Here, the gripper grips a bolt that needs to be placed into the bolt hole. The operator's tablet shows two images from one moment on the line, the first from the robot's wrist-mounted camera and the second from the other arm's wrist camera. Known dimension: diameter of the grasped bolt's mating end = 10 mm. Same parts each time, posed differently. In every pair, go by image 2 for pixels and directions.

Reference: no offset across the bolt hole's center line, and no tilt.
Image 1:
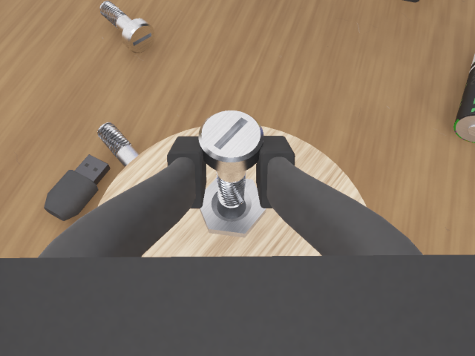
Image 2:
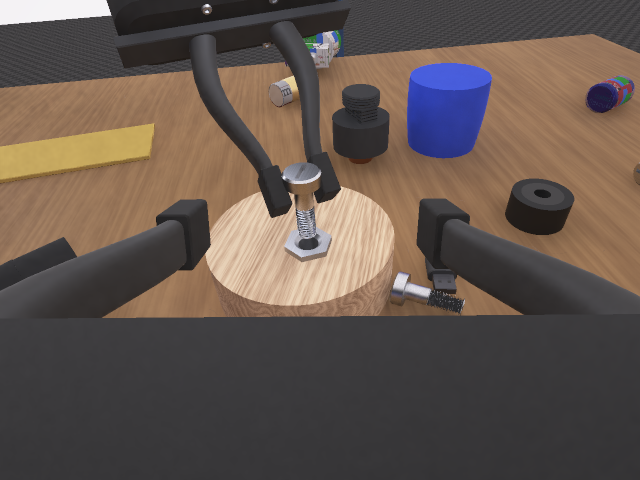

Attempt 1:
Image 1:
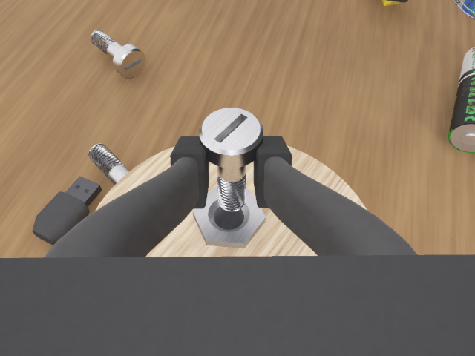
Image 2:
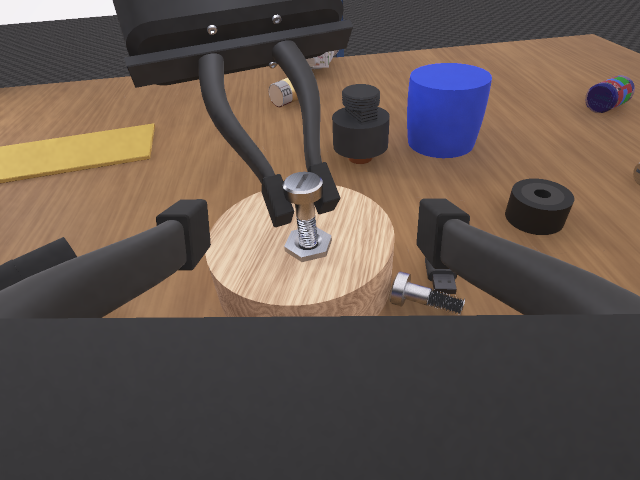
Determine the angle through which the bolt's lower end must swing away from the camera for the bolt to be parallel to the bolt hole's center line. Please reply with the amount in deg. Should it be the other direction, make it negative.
0.0

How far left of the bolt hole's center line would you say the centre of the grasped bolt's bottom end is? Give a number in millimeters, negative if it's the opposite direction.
0

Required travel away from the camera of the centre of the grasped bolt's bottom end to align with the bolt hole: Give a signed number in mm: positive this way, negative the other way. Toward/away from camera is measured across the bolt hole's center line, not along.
4

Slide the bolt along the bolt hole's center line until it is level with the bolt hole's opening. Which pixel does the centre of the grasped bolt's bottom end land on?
(308, 245)
